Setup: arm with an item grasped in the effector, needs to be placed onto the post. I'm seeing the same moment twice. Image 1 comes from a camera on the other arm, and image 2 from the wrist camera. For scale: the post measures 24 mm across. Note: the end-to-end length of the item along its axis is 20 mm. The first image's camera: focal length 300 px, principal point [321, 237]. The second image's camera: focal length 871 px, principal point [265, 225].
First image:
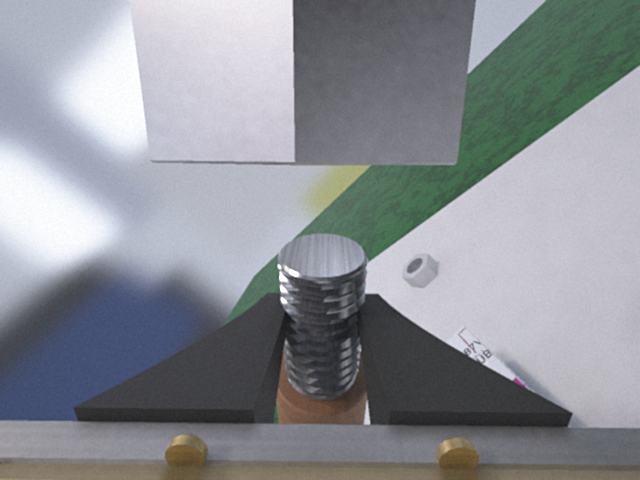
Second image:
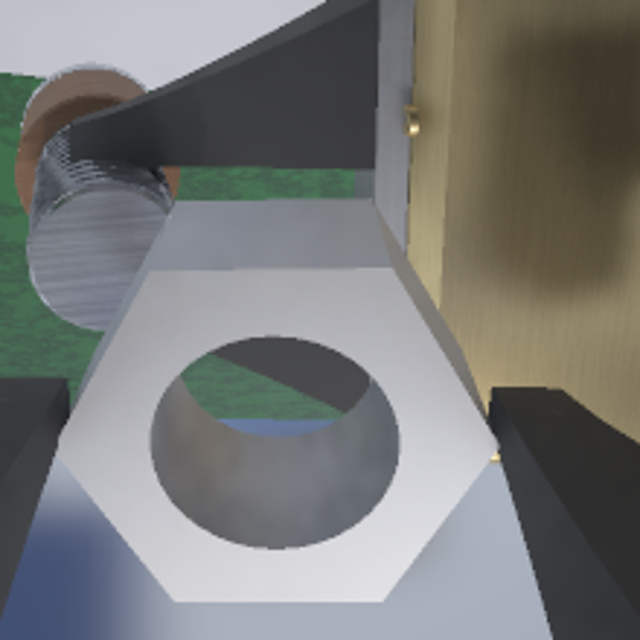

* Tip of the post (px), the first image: [322, 252]
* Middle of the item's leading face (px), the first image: [307, 163]
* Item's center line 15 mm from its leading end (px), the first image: [307, 59]
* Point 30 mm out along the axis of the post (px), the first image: [323, 131]
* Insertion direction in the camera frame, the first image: [0.00, 0.88, 0.47]
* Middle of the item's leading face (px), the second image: [276, 349]
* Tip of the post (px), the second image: [109, 261]
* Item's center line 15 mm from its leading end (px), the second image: [275, 418]
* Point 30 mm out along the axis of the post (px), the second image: [121, 358]
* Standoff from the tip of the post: 28 mm
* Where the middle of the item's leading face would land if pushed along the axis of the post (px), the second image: [235, 263]
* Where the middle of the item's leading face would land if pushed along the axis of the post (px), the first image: [310, 299]
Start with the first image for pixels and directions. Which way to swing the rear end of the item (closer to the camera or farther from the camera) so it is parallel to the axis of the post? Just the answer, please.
Closer
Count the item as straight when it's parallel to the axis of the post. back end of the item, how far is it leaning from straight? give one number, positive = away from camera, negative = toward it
+13.5°
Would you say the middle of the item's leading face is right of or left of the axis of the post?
Left
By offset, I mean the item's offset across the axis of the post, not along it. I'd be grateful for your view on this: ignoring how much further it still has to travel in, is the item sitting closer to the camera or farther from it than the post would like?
closer
